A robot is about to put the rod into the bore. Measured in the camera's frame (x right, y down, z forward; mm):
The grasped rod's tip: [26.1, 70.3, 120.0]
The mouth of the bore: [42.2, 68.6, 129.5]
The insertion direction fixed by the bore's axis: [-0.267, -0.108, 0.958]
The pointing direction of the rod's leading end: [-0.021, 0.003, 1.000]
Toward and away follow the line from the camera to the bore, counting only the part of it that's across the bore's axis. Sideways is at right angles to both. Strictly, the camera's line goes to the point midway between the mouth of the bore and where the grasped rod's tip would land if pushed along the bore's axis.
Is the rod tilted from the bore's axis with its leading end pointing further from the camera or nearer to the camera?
Further
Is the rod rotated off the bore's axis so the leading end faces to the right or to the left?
Right
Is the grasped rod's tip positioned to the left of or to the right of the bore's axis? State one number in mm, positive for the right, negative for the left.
-15
